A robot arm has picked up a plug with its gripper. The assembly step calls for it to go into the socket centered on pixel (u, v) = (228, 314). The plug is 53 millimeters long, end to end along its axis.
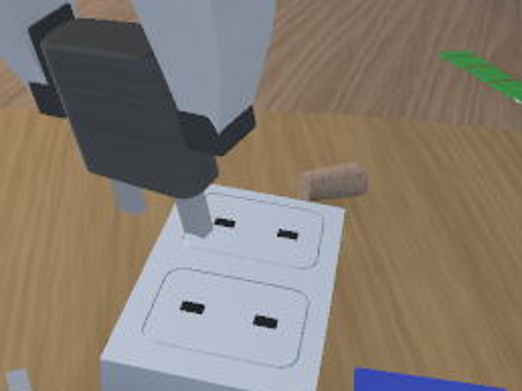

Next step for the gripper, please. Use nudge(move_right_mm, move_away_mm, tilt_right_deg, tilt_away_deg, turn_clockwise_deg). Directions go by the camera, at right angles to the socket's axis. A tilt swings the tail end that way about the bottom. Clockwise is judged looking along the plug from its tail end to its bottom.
nudge(19.0, 9.1, 15, 6, -25)
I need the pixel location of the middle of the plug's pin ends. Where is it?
(165, 220)
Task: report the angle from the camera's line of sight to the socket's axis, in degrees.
50°
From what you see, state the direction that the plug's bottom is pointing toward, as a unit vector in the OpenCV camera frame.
[0.24, 0.64, 0.73]
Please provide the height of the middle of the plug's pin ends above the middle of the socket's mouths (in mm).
37.5 mm
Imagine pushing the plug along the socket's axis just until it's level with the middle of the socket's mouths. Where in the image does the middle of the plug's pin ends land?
(161, 330)
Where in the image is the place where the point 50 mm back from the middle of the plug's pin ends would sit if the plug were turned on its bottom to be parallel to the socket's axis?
(172, 34)
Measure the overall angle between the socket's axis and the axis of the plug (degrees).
16°
